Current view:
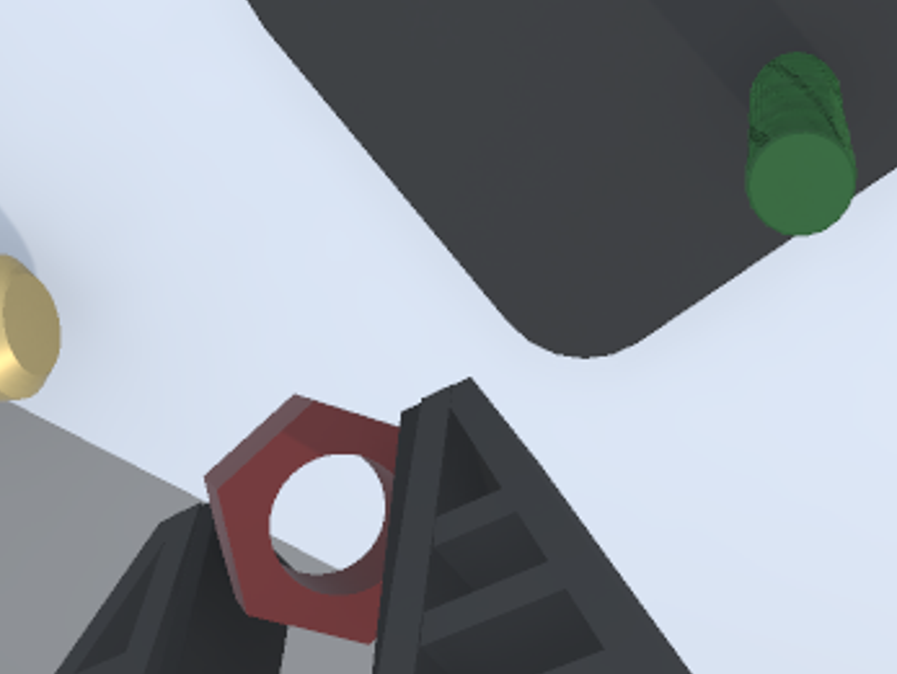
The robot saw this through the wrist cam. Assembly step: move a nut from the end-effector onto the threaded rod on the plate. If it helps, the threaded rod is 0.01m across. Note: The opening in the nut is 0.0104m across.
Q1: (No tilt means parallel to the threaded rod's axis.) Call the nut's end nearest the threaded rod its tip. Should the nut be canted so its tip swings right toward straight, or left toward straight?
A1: Right

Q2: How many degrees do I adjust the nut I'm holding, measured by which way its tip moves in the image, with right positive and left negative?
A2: 20.6°

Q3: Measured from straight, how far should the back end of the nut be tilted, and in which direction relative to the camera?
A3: 28.7°, away from the camera

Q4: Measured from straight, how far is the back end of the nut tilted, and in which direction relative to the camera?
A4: 28.7°, toward the camera

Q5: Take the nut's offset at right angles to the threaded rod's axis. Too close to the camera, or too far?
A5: Too far.

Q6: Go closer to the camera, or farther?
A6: Closer.

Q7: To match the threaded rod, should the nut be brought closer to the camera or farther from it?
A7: Closer

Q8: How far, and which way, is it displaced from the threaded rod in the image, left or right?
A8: 30.0 mm left
